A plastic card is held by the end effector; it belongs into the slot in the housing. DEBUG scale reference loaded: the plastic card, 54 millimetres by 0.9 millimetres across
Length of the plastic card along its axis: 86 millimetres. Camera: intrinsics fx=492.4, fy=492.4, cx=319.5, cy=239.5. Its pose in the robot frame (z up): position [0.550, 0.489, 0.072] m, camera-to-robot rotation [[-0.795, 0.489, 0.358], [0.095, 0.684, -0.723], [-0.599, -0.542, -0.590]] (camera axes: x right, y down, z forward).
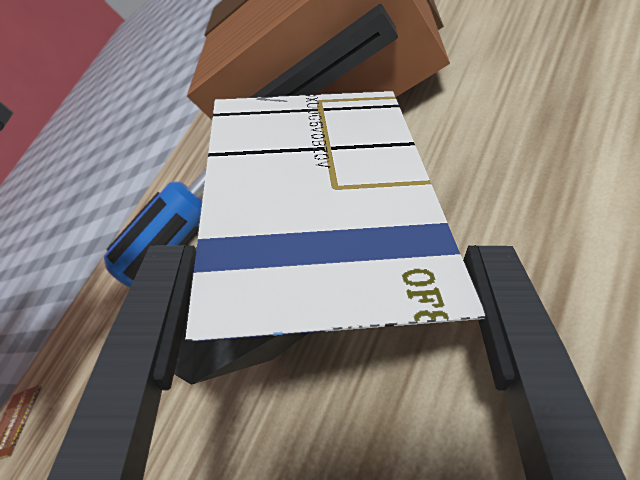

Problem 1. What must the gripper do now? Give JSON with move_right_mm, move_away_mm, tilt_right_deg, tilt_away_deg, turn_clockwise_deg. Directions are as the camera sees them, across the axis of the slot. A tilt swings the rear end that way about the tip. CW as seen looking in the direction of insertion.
{"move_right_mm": 0.0, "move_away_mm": 0.1, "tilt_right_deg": -5, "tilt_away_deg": 4, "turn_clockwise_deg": -37}

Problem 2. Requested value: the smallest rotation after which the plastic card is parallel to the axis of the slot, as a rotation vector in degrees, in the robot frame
[0, 0, -6]

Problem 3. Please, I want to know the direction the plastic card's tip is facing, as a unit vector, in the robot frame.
[-0.01, -1.00, 0.01]

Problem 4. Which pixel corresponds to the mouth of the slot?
[305, 84]

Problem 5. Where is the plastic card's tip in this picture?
[304, 96]

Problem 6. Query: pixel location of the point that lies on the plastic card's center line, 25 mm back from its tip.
[311, 141]

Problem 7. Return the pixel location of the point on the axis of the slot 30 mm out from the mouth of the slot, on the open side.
[303, 141]

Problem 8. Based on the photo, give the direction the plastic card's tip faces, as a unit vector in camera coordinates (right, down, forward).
[-0.09, -0.69, 0.71]

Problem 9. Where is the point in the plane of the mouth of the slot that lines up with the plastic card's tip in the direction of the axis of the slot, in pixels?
[305, 84]
